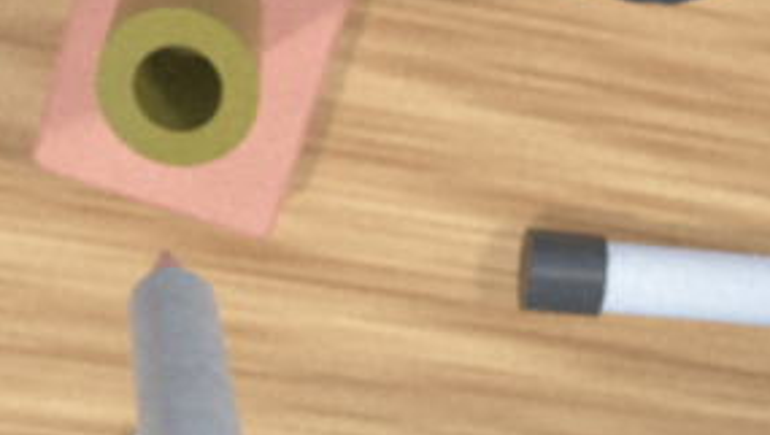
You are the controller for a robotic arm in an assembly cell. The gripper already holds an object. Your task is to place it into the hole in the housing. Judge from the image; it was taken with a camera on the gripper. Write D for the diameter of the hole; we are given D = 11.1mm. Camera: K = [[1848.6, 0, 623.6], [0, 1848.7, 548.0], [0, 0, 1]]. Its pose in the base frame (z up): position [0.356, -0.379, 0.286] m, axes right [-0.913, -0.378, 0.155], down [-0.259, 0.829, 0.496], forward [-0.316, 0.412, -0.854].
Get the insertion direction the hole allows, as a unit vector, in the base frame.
[0.00, 0.00, -1.00]
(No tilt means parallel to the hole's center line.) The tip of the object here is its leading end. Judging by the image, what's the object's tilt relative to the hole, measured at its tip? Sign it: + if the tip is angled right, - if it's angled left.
-6.1°
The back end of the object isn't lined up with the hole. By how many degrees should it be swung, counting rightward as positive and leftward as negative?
-6.1°
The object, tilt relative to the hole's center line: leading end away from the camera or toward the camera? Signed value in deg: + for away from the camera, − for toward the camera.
-0.1
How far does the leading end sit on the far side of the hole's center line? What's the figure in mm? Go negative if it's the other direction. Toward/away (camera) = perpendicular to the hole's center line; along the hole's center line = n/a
18.3
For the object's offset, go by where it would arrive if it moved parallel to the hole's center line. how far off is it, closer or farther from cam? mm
farther, 18.3 mm
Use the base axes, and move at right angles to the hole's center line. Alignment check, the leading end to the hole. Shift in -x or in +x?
+x
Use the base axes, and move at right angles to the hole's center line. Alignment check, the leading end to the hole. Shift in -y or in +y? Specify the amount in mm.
-y, 18.0 mm
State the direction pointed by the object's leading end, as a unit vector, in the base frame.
[0.11, 0.01, -0.99]
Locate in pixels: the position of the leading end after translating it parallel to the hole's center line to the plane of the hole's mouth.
[169, 228]
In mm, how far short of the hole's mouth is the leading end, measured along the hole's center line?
8.9 mm
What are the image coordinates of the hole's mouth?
[178, 89]
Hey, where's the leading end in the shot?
[165, 253]
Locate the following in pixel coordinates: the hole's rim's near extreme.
[185, 46]
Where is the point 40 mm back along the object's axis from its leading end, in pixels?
[184, 395]
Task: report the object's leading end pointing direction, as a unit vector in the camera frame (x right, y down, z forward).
[-0.25, -0.51, 0.82]
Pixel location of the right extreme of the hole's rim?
[222, 99]
